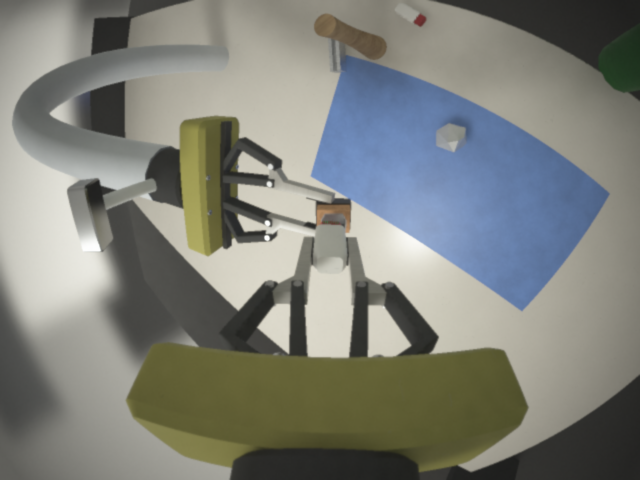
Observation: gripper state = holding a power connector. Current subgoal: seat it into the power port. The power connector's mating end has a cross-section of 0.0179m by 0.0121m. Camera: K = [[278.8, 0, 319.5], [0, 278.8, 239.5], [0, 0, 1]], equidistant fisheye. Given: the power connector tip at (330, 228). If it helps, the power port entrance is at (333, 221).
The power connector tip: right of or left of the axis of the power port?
left
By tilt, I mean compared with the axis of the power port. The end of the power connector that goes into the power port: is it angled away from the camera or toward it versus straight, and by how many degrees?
Toward the camera, 5°
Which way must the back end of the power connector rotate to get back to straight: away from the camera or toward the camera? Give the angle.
Toward the camera, 5°
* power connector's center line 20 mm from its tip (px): (330, 242)
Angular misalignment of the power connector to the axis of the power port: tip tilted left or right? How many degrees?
1° right
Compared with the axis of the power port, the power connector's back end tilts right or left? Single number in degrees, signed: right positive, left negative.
-1
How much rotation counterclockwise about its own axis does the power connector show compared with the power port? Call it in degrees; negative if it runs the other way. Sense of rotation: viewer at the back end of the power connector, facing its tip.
-2
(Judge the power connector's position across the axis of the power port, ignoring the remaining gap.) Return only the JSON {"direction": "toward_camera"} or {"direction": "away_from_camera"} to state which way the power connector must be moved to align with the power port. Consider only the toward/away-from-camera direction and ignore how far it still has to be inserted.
{"direction": "toward_camera"}
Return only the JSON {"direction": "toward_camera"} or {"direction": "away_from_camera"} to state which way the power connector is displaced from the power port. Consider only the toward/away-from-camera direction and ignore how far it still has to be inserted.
{"direction": "away_from_camera"}
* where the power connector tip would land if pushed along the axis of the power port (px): (330, 224)
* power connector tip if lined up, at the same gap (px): (333, 225)
